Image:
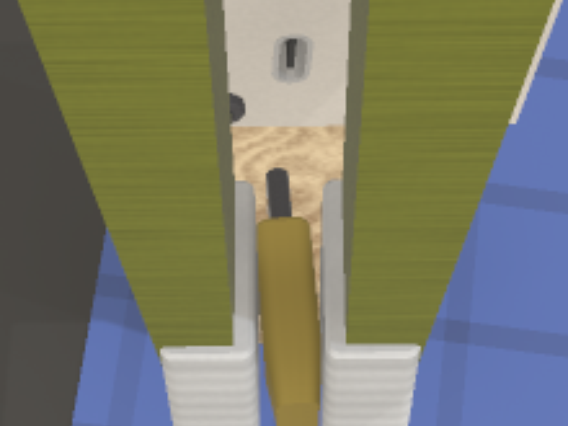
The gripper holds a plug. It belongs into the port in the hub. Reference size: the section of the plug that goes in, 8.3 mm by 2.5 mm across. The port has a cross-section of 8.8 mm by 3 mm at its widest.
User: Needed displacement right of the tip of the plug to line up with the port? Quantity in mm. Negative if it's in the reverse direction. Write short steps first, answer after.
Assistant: Tip at [277, 185], port at [292, 59]
Gap along the axis ≈ 13.3 mm
Pushed straight in, it lands at [272, 82]
Its miss has a component of 20.9 px left
Scale that way ≈ 8.79 px/mm
Offset = 20.9 / 8.79 = 2.4 mm
Answer: +2.4

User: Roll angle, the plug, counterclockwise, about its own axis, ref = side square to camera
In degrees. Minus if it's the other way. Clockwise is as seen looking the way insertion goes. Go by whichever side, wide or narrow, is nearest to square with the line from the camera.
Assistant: -2

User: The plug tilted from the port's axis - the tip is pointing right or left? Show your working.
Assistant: Tip at [277, 185]
20 mm back along its center line: [291, 347]
If it were straight, that would be at [284, 350]
The difference has a component of 7.2 px right
At about 9.27 px/mm, that's 7.2 / 9.27 = 0.8 mm
Its tail end leans asin(0.8 / 20) = 2° that way, so its tip points left
Answer: Left

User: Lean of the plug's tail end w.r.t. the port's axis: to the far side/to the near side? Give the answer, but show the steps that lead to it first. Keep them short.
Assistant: If it were straight, the plug would be seen about 63° from end-on
It's seen about 61° from end-on
Its tail end leans 63 - 61 = 2° to the near side, so its tip points to the far side
Answer: Near side

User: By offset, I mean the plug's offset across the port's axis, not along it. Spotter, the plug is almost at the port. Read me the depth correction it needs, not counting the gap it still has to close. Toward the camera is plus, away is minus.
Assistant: +4.7 mm

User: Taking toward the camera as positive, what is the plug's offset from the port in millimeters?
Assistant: -4.7 mm
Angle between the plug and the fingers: 92°
